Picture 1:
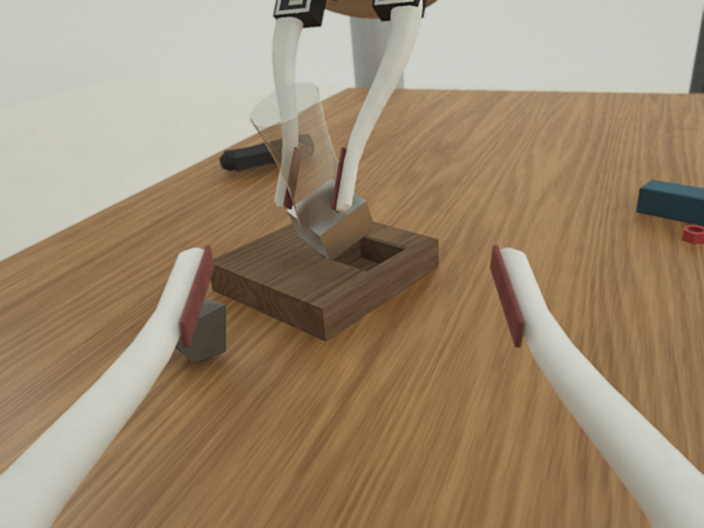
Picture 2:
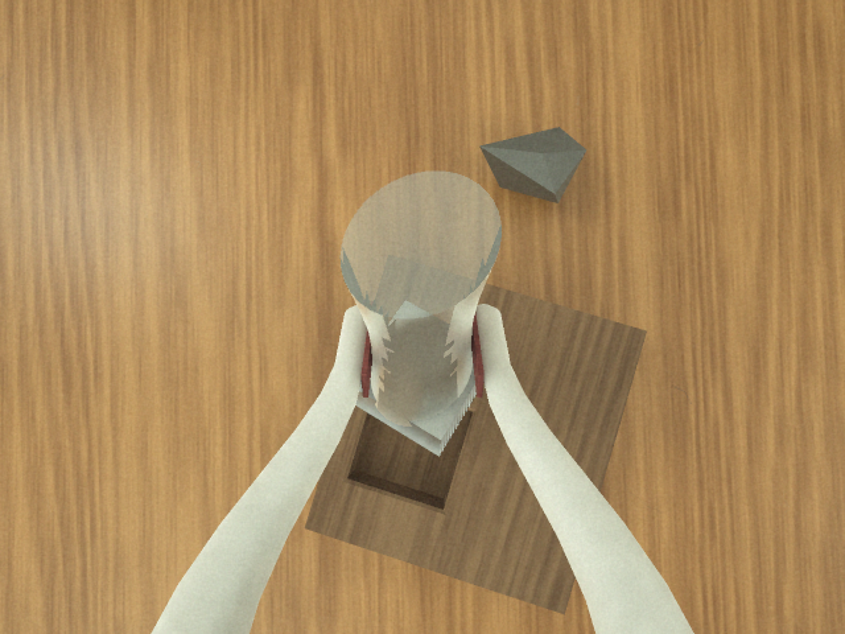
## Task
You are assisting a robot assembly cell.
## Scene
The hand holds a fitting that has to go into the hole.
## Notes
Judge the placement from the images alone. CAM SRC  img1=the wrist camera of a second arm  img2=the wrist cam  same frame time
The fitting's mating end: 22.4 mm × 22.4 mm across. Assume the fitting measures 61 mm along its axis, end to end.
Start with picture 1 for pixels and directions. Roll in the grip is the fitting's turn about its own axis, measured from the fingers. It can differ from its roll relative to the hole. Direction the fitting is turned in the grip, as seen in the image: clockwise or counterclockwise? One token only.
clockwise
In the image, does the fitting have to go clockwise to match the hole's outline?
No.
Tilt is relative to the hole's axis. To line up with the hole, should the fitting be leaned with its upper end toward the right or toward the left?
Its upper end should be leaned toward the right.
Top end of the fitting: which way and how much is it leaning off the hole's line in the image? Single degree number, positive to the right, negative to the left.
-12.6°
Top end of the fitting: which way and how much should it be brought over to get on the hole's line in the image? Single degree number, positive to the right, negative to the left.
12.6°
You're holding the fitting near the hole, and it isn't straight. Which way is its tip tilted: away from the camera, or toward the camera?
away
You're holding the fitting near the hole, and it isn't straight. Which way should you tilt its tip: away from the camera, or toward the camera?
toward
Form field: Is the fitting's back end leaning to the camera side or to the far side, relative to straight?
The back end leans 20.0° to the camera side.
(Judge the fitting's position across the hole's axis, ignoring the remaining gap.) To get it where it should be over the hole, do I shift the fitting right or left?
right
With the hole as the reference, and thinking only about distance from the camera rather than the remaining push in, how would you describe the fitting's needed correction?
Further from the camera
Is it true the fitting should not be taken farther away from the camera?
No
